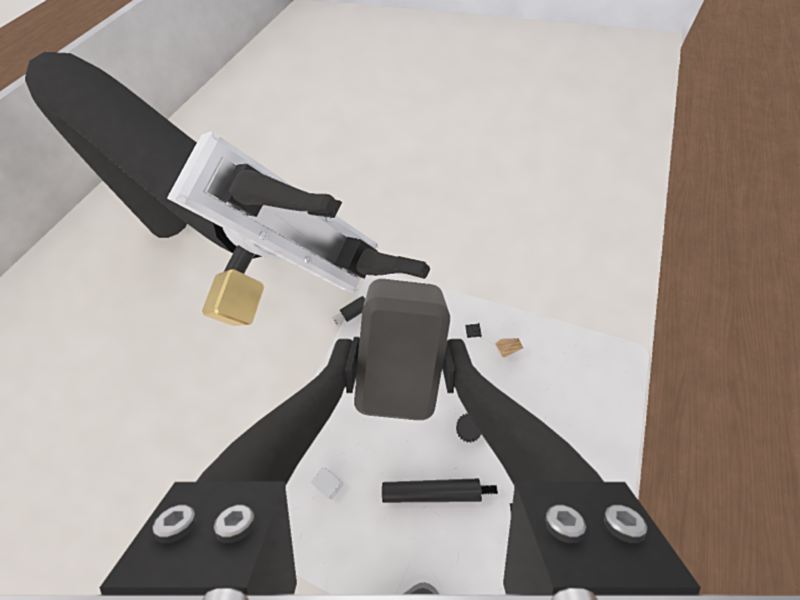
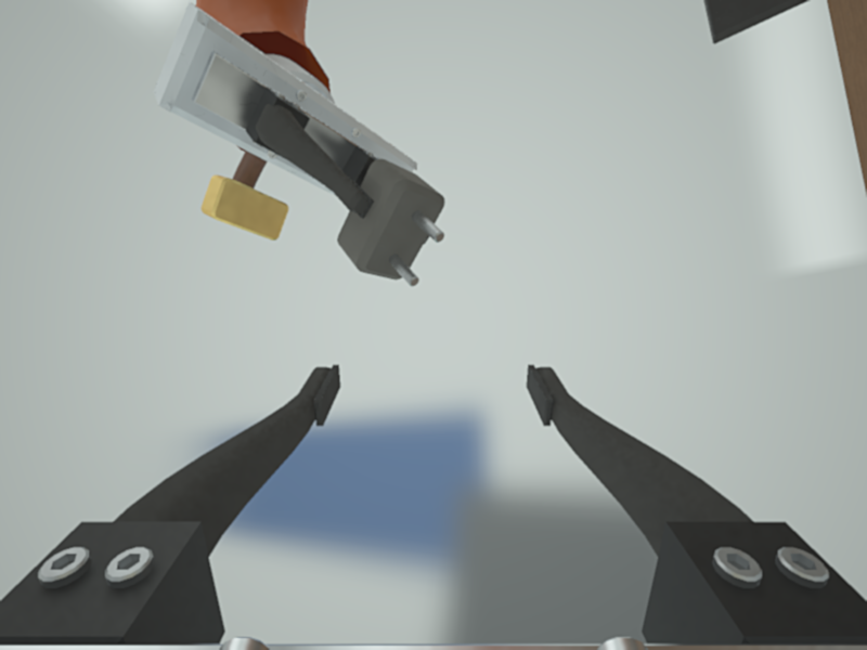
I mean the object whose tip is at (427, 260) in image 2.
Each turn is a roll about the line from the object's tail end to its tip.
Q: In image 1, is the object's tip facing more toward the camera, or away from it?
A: away
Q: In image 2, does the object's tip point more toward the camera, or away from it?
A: toward
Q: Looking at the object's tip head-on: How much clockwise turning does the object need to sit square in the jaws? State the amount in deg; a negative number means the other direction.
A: 7
